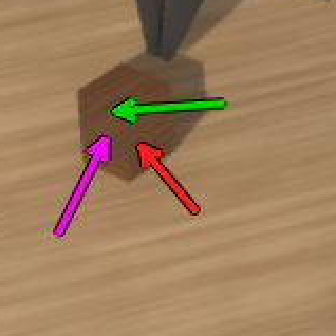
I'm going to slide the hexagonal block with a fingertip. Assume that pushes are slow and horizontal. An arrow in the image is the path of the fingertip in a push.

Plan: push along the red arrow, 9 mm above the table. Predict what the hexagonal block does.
It slides along with almost no turn.
